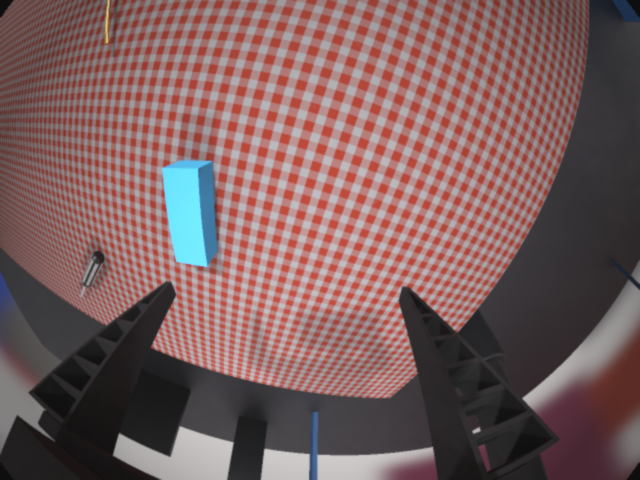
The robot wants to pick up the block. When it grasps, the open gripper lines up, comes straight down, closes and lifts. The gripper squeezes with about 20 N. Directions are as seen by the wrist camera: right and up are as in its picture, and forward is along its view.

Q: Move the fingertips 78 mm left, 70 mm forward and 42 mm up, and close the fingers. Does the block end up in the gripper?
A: Yes.

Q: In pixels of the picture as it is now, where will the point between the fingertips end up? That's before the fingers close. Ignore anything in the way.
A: (192, 210)

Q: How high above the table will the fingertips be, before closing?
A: 11 mm
